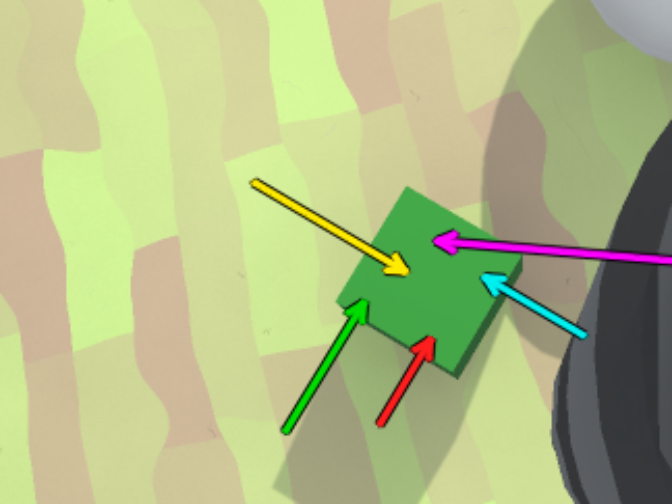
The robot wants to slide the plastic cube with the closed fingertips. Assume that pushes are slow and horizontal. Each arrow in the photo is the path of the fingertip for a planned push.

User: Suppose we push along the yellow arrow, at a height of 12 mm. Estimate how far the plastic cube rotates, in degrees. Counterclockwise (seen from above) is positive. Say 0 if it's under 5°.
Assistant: 0
